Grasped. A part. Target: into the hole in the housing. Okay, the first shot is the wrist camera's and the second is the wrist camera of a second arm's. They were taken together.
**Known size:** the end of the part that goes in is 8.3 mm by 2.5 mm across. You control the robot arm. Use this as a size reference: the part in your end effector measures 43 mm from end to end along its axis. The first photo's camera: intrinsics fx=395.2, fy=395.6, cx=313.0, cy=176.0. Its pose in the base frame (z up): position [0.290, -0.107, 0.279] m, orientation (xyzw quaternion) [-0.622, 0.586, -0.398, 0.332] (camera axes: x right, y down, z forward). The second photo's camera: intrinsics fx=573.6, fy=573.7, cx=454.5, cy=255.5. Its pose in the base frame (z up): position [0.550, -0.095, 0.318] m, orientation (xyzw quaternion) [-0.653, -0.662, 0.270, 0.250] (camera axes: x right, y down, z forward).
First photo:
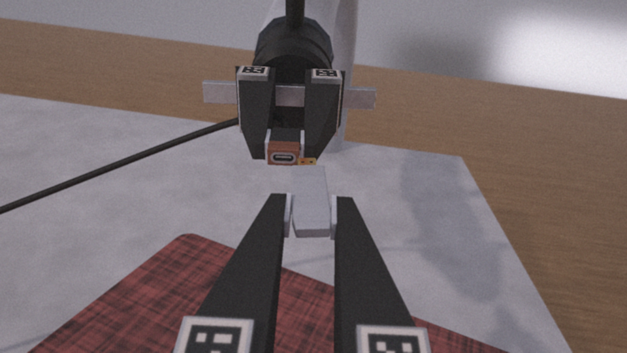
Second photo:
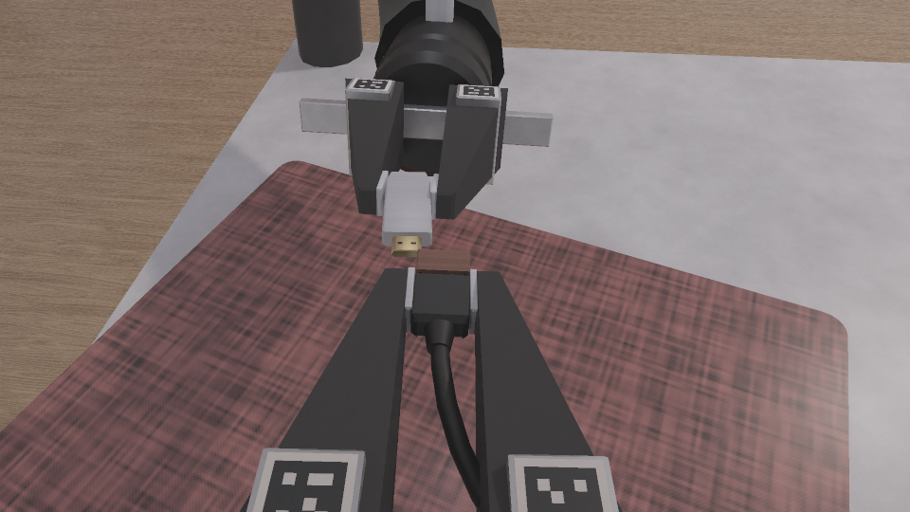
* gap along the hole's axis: 1.3 mm
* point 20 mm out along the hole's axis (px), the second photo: x=446, y=212
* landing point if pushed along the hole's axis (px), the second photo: x=406, y=257
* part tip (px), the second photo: x=406, y=253
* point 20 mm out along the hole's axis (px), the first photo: x=279, y=182
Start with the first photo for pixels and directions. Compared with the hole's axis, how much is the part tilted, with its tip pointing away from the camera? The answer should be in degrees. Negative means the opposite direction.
-7.7
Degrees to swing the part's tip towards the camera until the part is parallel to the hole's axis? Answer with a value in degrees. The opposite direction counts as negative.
-7.7
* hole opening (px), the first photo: x=283, y=157
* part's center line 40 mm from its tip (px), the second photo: x=408, y=182
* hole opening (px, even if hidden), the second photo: x=443, y=259
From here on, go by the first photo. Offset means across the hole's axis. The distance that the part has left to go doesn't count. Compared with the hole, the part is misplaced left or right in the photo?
Right
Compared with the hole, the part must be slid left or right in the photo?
Left
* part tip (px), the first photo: x=306, y=159
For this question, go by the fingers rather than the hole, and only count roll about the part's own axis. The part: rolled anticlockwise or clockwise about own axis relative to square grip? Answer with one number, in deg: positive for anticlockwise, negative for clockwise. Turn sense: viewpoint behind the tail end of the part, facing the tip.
0.2
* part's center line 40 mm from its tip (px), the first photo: x=312, y=227
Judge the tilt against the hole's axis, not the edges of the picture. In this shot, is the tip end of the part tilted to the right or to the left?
It's tilted to the left.
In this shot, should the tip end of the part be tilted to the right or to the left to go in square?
It should be tilted to the right.
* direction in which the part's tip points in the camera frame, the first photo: [-0.07, -0.62, 0.78]
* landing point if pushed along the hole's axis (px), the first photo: x=306, y=158
